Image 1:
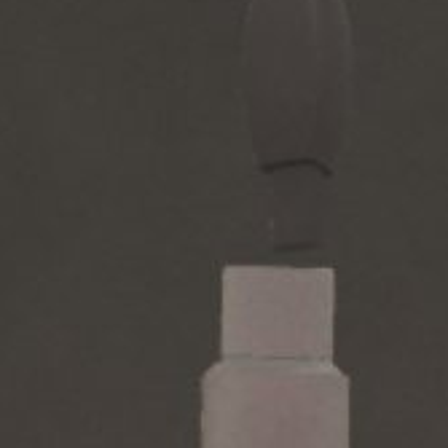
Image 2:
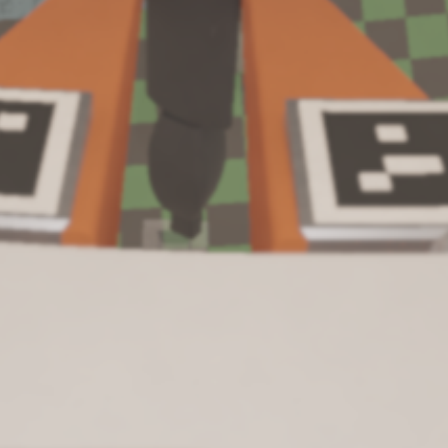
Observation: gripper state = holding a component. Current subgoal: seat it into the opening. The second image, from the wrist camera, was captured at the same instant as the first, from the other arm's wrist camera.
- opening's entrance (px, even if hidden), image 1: (278, 279)
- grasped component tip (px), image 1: (294, 247)
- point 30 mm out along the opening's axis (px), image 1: (284, 3)
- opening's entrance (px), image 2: (174, 237)
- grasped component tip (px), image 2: (184, 230)
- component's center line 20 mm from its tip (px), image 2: (187, 150)
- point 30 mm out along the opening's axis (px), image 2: (177, 101)
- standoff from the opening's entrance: 3.0 mm
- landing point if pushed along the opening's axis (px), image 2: (184, 242)
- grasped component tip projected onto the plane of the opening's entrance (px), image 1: (293, 276)

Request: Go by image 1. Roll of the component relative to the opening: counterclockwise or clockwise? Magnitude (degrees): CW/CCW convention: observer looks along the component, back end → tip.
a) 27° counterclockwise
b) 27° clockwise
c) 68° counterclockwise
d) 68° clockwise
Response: b

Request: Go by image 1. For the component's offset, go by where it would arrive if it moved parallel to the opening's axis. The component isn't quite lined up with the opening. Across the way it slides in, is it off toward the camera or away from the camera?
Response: toward

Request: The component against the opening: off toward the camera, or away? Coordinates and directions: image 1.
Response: toward the camera

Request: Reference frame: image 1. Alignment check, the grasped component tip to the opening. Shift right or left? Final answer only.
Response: left

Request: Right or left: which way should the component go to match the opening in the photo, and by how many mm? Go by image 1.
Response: Left, 1.4 mm

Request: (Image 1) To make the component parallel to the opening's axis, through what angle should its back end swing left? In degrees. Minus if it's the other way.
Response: 0

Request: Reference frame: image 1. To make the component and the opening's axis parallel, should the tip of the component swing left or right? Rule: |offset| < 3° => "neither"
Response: neither

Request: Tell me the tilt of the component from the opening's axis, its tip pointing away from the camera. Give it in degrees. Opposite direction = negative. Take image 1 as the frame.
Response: 4

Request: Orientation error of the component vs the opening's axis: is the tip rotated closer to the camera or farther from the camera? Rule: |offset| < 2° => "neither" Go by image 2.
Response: farther

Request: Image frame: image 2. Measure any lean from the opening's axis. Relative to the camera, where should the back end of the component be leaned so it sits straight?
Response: Away from the camera
